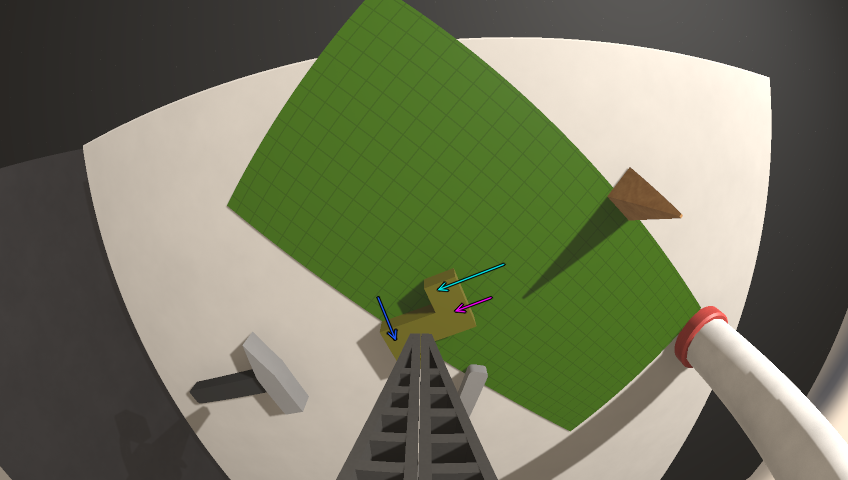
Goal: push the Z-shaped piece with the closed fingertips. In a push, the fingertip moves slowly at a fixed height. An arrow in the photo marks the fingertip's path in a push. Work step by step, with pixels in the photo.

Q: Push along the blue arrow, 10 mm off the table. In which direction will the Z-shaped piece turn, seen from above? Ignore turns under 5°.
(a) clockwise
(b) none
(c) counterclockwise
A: Center of mass: [427, 324]
Path: [378, 297] to [395, 338]
Looking along the push, its line passes 36 mm right of the center of mass.
Pushing on the right turns it counterclockwise.
Answer: c
